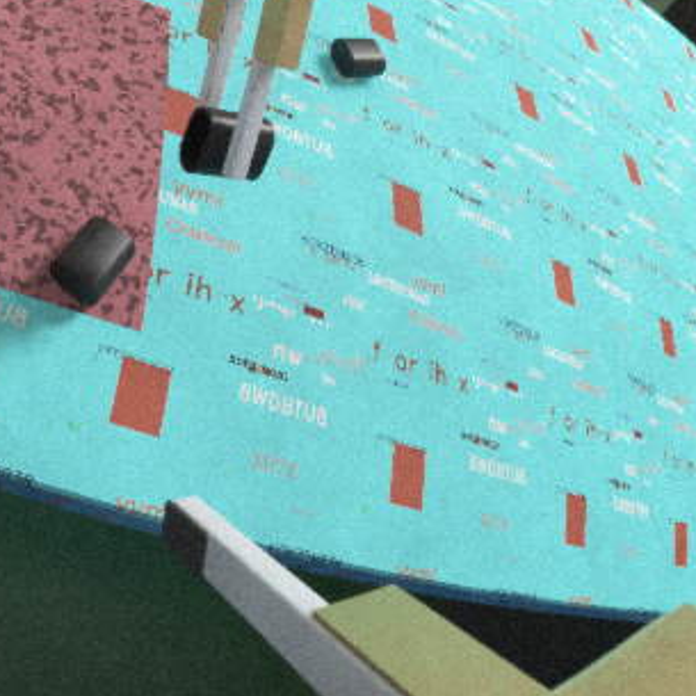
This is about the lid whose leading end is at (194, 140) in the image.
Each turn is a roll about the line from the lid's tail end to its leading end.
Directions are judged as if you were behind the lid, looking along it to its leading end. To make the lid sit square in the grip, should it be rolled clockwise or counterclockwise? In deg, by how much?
Clockwise, 10°

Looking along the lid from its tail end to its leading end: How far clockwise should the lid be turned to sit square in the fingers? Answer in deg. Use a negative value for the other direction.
10

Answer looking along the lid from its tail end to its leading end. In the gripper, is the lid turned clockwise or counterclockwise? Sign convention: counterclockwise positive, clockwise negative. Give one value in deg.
10

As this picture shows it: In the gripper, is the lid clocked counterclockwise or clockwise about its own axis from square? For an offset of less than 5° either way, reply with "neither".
Clockwise
